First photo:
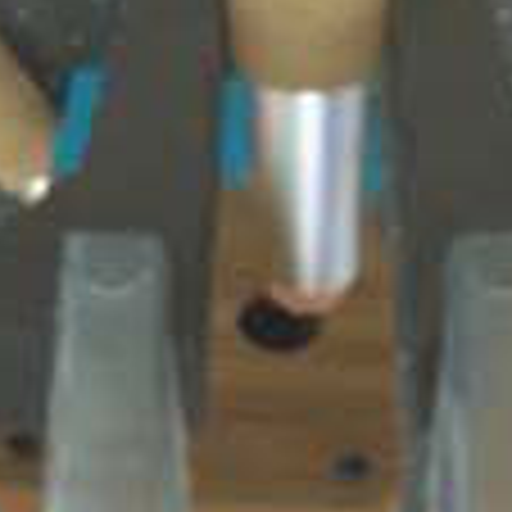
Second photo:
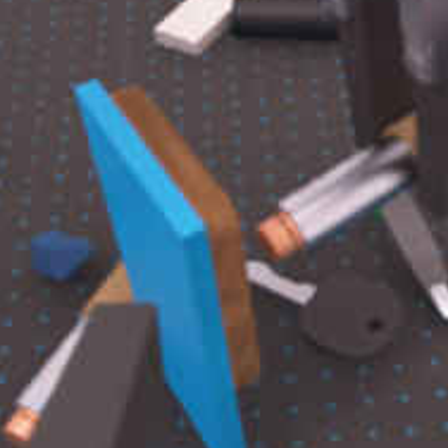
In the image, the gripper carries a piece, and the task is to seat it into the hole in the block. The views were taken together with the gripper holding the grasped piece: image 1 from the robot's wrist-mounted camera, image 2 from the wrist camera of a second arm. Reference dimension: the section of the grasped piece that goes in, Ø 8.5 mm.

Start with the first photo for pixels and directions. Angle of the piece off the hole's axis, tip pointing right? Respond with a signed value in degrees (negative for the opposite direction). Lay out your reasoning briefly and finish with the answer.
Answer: Tip at (308, 285)
30 mm back along its center line: (308, 90)
If it were straight, that would be at (328, 71)
The difference has a component of 18.9 px left
At about 10.28 px/mm, that's 18.9 / 10.28 = 1.8 mm
Its rear end leans asin(1.8 / 30) = 3° that way, so its tip points right
=> +3

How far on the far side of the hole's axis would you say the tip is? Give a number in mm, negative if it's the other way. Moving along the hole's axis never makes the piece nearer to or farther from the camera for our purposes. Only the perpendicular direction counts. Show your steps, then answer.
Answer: The first photo: tip at (308, 285), hole at (279, 321)
The second photo: tip at (267, 245), hole at (221, 264)
Let g be the gap along the axis, d the offset away from the first photo's camera, and s the offset to the right in the first photo
s ≈ 2.9 mm
In the first photo it looks 4.4 mm out along the axis: 0.68 g + 0.73 d - 0.01 s = 4.4
In the second photo it looks 10.0 mm out along the axis: 0.97 g - 0.17 d + 0.16 s = 10.0
Solving: g = 9.4 mm, d = -2.7 mm
=> -2.7

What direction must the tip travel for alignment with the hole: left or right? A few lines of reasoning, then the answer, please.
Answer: Tip at (308, 285), hole at (279, 321)
Gap along the axis ≈ 9.3 mm
Pushed straight in, it lands at (302, 340)
Its miss has a component of 25.1 px right
Scale that way ≈ 8.5 px/mm
Offset = 25.1 / 8.5 = 3.0 mm
=> Left

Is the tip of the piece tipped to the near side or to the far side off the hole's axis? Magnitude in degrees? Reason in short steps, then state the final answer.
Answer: If it were straight, the piece would be seen about 45° from end-on
It's seen about 39° from end-on
Its rear end leans 45 - 39 = 6° to the near side, so its tip points to the far side
=> 6° to the far side
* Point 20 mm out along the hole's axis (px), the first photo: (289, 198)
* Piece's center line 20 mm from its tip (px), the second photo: (344, 196)
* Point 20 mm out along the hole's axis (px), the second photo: (305, 225)
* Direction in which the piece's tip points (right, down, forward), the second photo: [-0.80, 0.51, -0.31]
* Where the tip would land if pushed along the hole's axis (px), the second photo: (226, 264)

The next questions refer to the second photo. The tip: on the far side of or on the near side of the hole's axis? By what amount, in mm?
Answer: 3.9 mm to the near side

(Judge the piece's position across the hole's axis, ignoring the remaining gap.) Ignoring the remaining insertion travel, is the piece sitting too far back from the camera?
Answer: No.

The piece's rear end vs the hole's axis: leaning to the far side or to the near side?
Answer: Near side
